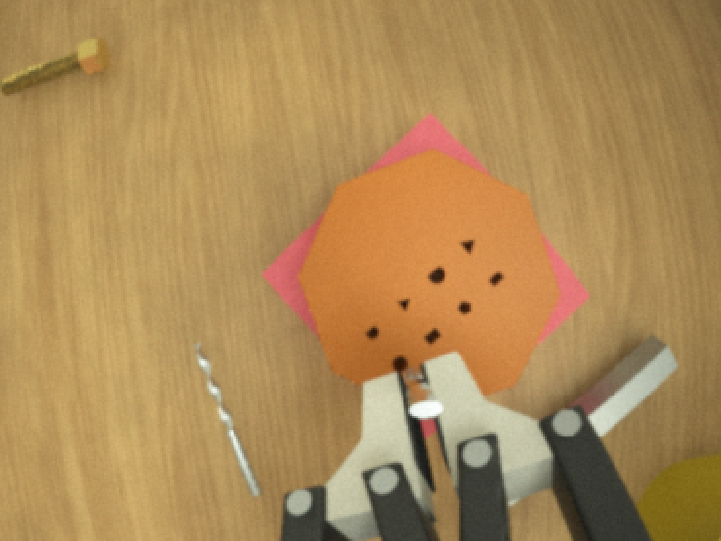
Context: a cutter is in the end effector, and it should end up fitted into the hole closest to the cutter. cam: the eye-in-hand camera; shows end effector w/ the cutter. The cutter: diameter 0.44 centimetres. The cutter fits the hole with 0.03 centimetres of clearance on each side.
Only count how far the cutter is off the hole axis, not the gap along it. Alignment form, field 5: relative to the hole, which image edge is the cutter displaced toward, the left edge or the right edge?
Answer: Right edge
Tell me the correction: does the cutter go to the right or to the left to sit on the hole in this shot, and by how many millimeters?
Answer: To the left, 3.6 millimeters
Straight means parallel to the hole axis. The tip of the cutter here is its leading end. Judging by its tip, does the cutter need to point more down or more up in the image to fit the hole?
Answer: up
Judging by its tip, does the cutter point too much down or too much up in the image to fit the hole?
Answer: down
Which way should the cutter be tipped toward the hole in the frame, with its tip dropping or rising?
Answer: rising
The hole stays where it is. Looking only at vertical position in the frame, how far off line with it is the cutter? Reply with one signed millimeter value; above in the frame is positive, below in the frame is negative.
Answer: +1.5 mm
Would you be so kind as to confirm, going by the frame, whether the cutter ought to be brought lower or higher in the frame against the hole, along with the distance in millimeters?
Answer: Lower, 1.5 mm
